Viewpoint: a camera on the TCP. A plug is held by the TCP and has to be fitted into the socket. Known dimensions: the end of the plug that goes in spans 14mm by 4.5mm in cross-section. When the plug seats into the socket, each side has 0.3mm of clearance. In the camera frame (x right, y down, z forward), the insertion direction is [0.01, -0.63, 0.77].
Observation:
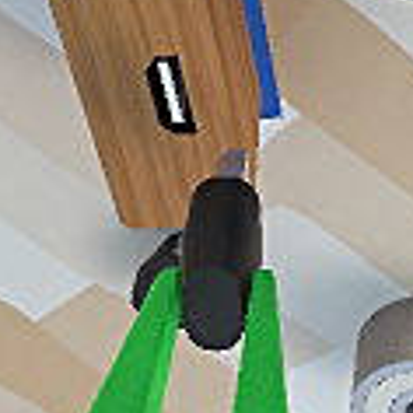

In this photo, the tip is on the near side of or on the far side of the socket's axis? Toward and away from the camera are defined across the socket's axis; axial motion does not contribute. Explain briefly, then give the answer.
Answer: Tip at (234, 191), socket at (170, 96)
Gap along the axis ≈ 8.8 mm
Pushed straight in, it lands at (238, 149)
Its miss has a component of 44.3 px to the far side
Scale that way ≈ 5.21 px/mm
Offset = 44.3 / 5.21 = 8.5 mm
Final answer: Far side
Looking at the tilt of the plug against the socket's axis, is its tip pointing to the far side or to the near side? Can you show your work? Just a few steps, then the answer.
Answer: If it were straight, the plug would be seen about 44° from end-on
It's seen about 33° from end-on
Its rear end leans 44 - 33 = 11° to the near side, so its tip points to the far side
Final answer: Far side
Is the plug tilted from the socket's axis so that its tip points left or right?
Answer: Right
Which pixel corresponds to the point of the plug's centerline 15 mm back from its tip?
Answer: (223, 252)
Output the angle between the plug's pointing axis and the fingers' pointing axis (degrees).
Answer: 0
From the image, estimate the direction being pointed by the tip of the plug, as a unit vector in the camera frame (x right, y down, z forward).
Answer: [0.04, -0.47, 0.88]
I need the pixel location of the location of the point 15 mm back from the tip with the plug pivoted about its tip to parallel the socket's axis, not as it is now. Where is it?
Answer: (227, 270)
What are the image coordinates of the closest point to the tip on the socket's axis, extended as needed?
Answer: (163, 138)
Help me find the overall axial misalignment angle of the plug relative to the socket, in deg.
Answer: 12
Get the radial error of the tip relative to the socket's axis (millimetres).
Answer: 13.6
